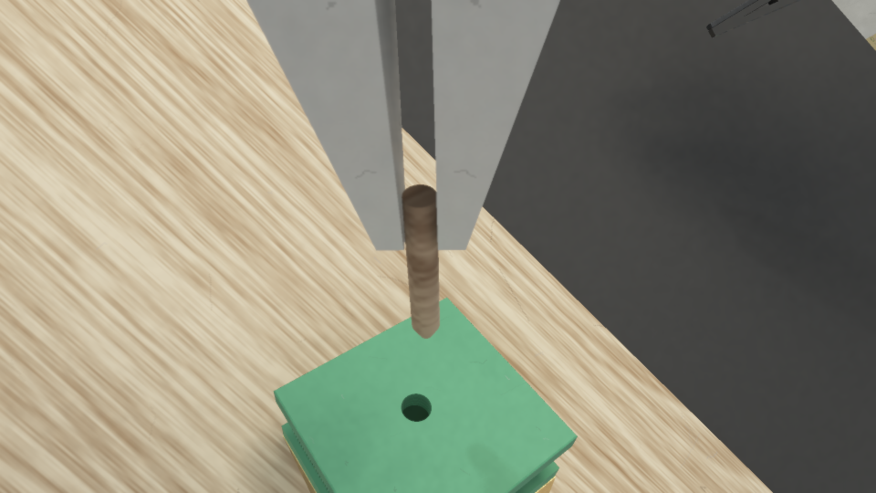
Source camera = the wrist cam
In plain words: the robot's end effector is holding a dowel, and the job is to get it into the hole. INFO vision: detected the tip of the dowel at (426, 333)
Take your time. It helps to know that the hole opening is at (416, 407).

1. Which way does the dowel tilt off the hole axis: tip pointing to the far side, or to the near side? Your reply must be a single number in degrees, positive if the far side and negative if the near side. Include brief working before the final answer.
If it were straight, the dowel would be seen about 36° from end-on
It's seen about 35° from end-on
Its tail end leans 36 - 35 = 1° to the near side, so its tip points to the far side
Answer: 1
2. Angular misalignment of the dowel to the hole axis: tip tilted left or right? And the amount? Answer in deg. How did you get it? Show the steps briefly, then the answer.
Tip at (426, 333)
30 mm back along its center line: (422, 245)
If it were straight, that would be at (437, 244)
The difference has a component of 15.2 px left
At about 5.0 px/mm, that's 15.2 / 5.0 = 3.0 mm
Its tail end leans asin(3.0 / 30) = 6° that way, so its tip points right
Answer: right, 6 degrees
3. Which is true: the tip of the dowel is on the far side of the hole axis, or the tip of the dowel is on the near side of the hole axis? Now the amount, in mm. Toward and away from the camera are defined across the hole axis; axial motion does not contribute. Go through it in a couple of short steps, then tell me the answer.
Tip at (426, 333), hole at (416, 407)
Gap along the axis ≈ 36.6 mm
Pushed straight in, it lands at (416, 409)
Its miss has a component of 2.1 px to the near side
Scale that way ≈ 3.22 px/mm
Offset = 2.1 / 3.22 = 0.7 mm
Answer: near side, 0.7 mm
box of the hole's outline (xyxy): [401, 393, 431, 421]
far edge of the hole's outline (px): (418, 393)
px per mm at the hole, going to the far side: 3.2
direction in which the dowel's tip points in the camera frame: [0.02, 0.70, 0.71]
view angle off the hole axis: 29 degrees
